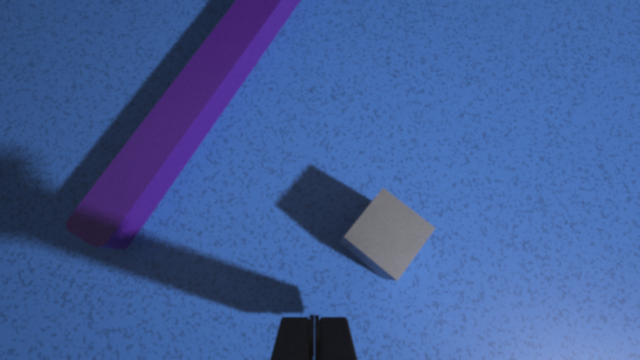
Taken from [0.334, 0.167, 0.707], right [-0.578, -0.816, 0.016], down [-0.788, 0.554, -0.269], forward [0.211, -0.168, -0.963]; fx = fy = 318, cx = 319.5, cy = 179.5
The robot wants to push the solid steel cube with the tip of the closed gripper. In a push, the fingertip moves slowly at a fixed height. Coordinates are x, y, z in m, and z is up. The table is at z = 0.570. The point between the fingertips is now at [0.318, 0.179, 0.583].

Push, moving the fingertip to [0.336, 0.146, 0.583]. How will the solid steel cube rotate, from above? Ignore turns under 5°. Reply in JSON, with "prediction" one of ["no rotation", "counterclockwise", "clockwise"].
{"prediction": "clockwise"}

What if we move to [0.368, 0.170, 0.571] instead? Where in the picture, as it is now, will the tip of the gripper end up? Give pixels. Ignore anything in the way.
[264, 206]
